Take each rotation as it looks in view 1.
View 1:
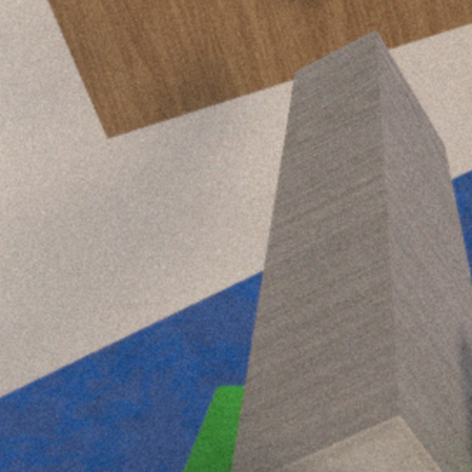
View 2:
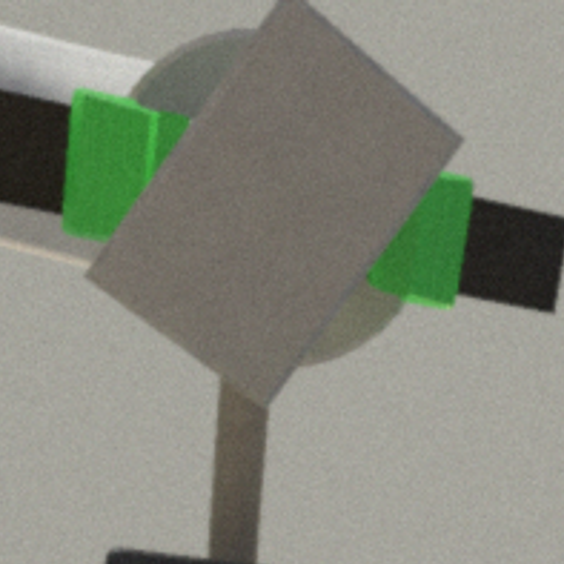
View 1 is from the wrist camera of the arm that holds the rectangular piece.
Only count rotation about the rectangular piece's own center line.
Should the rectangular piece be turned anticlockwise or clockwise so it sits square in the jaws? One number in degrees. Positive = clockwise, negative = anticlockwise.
28
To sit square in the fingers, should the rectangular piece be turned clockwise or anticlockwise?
Clockwise
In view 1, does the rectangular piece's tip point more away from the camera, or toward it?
Away
